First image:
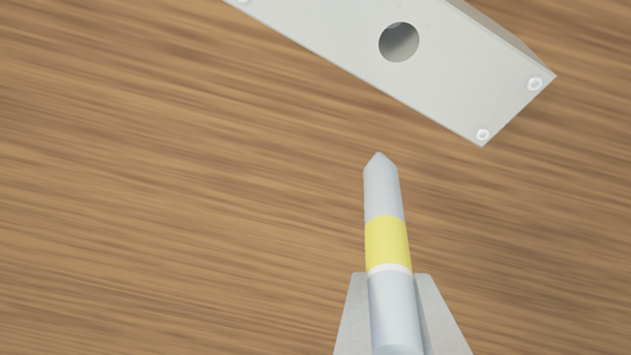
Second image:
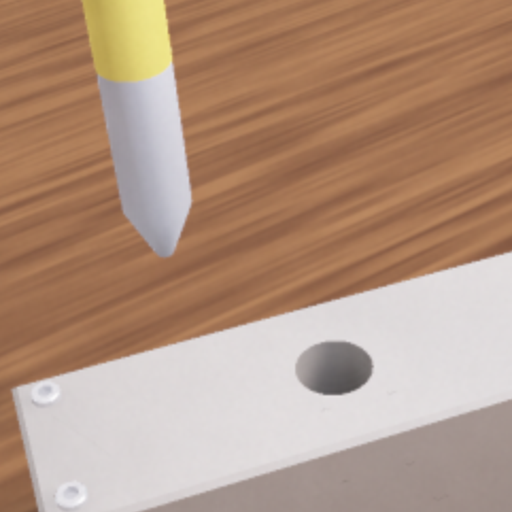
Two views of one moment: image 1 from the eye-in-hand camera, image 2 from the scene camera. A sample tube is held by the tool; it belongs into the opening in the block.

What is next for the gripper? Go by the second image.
Move the sample tube 28.5 mm right and 35.1 mm to the near side. Then slide it straight in.
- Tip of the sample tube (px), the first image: (378,155)
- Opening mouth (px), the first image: (398,42)
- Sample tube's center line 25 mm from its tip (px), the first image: (382,195)
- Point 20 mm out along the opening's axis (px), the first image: (404,66)
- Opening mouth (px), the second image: (334,367)
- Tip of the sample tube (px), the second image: (165,252)
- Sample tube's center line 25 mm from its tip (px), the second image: (147,144)
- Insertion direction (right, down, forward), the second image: [0.06, 0.77, 0.64]
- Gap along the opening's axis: 2.1 mm
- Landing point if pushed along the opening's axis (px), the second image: (166,260)
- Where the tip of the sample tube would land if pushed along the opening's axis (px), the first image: (378,152)
